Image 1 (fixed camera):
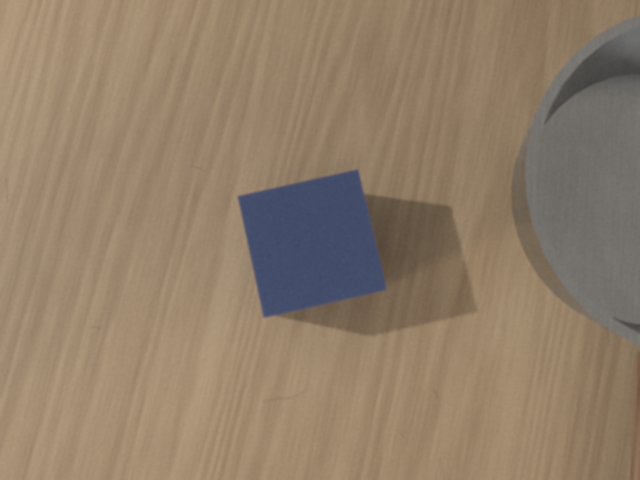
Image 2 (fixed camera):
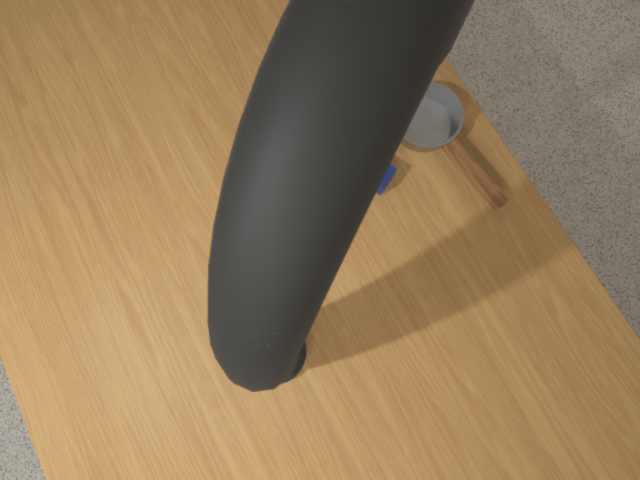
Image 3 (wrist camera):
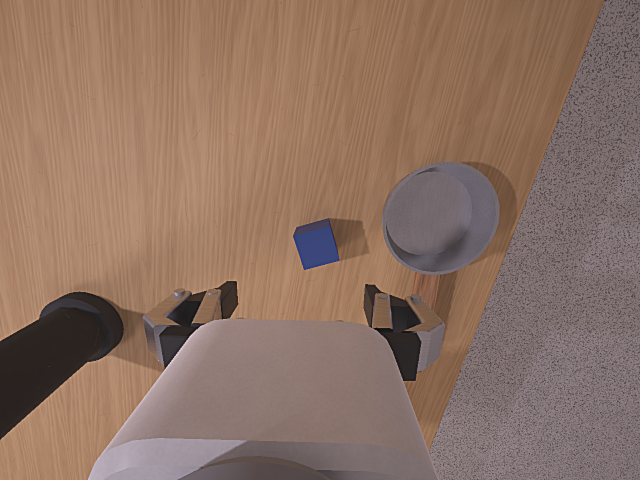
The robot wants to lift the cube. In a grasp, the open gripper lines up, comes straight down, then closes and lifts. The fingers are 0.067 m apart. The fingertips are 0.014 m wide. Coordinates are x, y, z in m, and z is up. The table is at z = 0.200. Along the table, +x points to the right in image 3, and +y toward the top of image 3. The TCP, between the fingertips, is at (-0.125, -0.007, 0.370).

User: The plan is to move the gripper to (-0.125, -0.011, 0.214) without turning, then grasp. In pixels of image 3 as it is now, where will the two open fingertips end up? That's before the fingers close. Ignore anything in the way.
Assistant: (281, 228) and (342, 230)

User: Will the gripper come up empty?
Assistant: No.

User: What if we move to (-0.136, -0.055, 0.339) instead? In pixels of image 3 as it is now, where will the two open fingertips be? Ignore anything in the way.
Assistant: (240, 335) and (337, 337)

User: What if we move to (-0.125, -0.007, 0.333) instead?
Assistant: (254, 266) and (355, 269)

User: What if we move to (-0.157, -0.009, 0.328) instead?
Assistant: (210, 266) and (308, 269)

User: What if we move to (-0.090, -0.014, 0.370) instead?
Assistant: (304, 305) and (429, 308)

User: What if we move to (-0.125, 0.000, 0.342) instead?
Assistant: (250, 261) and (358, 264)

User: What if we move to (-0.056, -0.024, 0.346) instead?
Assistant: (361, 300) and (467, 303)

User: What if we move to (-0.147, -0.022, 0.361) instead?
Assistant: (207, 309) and (322, 312)

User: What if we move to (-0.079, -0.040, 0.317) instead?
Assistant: (323, 299) and (413, 302)
